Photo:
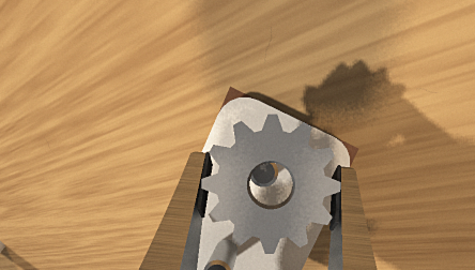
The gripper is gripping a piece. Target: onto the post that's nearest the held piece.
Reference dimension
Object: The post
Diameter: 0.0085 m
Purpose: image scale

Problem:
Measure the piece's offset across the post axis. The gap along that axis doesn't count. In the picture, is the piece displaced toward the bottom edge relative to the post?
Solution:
Yes

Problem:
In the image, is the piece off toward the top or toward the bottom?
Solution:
Bottom

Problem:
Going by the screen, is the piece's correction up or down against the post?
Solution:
The correction is up on the screen.

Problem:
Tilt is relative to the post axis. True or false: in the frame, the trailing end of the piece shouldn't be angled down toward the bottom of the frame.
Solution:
False

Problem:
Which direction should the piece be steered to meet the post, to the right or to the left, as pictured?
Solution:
It should be steered to the left.
